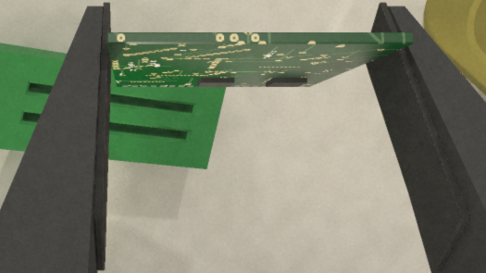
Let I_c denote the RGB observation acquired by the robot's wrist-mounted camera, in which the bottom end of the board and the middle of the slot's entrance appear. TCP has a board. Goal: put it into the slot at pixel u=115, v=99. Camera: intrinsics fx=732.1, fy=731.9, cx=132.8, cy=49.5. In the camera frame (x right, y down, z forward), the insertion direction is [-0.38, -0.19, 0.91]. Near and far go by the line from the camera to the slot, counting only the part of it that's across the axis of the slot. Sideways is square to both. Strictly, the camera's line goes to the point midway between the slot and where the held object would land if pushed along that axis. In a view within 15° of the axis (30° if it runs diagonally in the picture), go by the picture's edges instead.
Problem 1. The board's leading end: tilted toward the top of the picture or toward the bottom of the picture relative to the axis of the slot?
down

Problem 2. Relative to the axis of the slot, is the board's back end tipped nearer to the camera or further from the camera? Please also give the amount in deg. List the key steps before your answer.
Leading end at (212, 83)
50 mm back along its center line: (248, 49)
If it were straight, that would be at (364, 156)
The difference has a component of 126.9 px nearer to the camera
At about 5.25 px/mm, that's 126.9 / 5.25 = 24.2 mm
Its back end leans asin(24.2 / 50) = 29° that way, so its leading end points further from the camera
So: 29 degrees nearer

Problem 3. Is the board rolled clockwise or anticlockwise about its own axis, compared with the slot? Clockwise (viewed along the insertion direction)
anticlockwise

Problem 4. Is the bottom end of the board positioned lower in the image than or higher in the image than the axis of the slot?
higher

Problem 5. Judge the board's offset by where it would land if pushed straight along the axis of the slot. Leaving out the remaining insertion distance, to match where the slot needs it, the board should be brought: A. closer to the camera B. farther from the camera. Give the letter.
A

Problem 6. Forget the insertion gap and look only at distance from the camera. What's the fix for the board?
Move it toward the camera.

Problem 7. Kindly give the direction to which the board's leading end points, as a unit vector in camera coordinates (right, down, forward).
[0.00, 0.15, 0.99]

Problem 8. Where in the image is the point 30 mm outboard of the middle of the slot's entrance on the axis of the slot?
(169, 136)

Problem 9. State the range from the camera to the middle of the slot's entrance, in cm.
17.3 cm

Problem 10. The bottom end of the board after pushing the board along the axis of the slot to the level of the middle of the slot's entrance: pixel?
(175, 65)
